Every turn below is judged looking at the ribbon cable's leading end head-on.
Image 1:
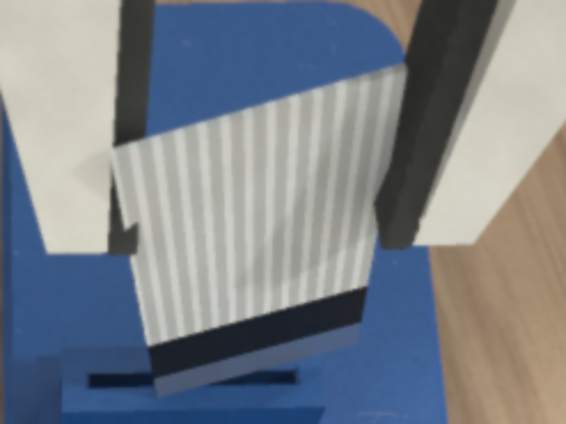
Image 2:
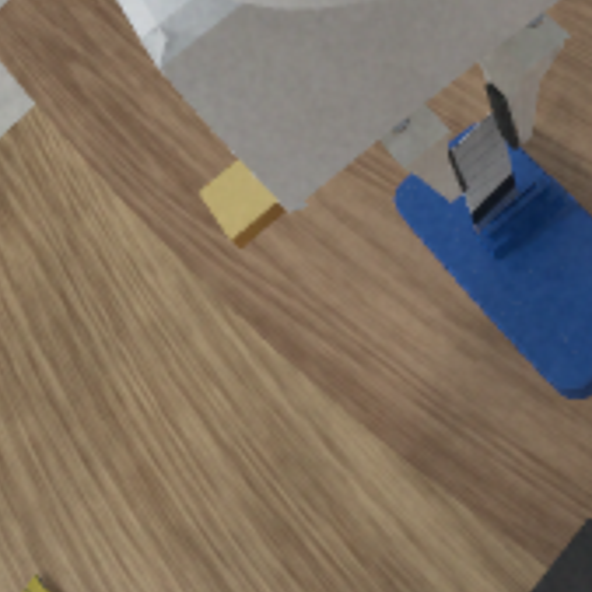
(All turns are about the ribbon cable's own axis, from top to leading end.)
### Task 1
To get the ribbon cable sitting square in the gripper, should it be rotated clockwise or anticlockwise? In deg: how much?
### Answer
12° anticlockwise

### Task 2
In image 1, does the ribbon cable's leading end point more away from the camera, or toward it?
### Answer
away

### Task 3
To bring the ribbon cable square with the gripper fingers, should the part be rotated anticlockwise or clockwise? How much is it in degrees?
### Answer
12° anticlockwise
